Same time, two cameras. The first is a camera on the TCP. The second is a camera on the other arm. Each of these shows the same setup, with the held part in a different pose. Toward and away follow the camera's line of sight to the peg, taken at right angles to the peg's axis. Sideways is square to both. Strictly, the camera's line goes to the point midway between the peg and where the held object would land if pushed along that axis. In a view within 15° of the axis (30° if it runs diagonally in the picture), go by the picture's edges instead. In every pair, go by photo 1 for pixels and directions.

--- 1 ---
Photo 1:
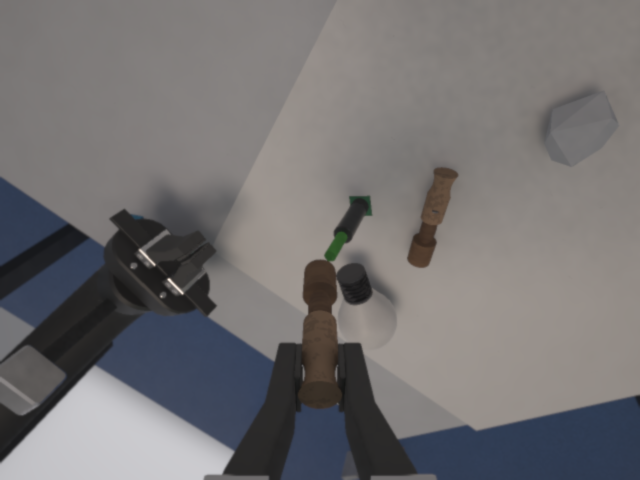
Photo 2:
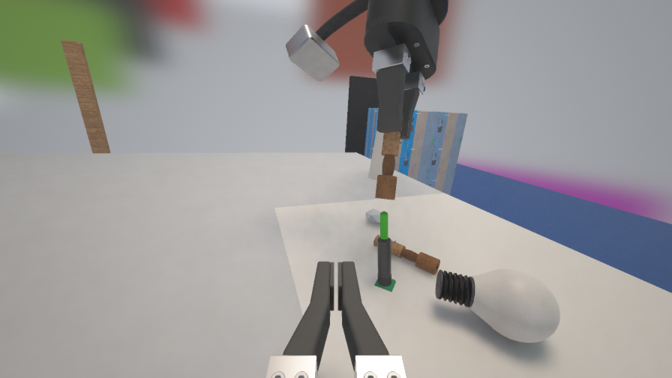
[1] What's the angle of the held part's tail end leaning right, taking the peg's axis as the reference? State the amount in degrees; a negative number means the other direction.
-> 17
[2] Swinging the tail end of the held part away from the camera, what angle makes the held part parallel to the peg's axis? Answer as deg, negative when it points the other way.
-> 10
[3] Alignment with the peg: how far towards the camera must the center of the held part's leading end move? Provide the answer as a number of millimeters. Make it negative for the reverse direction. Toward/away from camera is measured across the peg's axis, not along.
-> 1.7
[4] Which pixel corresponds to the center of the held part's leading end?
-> (319, 272)

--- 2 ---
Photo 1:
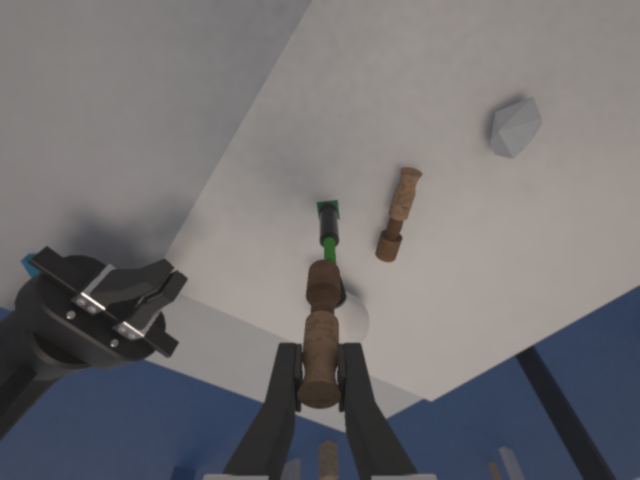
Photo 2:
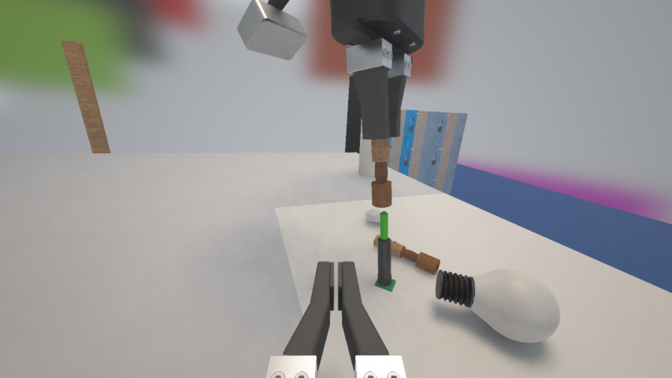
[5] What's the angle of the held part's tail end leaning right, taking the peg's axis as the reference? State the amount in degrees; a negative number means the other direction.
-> -1
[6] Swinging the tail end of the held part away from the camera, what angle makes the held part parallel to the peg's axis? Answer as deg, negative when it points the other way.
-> 0
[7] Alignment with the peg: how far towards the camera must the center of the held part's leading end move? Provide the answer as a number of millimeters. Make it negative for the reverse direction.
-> -0.6
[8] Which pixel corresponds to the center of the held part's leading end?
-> (324, 272)

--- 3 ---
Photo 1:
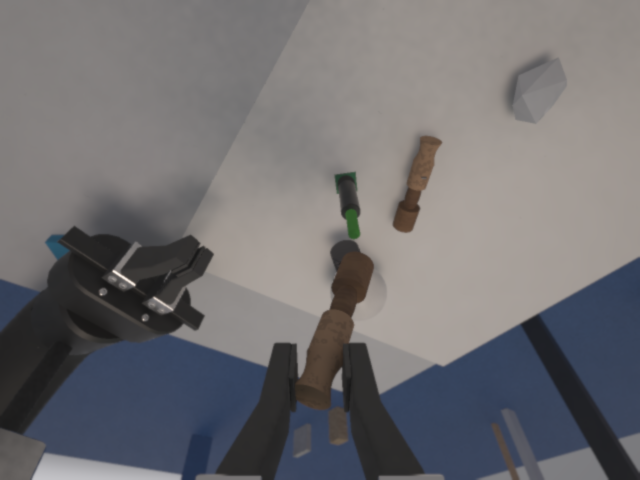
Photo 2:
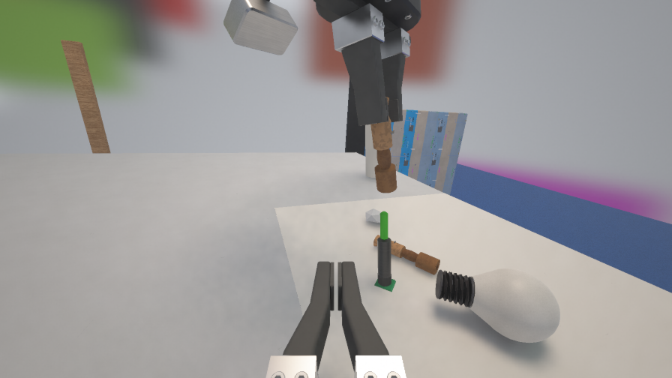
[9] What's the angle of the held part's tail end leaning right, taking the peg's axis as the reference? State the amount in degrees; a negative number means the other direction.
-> -18
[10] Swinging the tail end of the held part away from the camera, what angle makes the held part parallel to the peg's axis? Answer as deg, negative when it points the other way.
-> 0
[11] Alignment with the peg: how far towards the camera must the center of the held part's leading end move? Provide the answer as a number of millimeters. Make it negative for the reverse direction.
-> 3.1
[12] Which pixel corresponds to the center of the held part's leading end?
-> (357, 264)
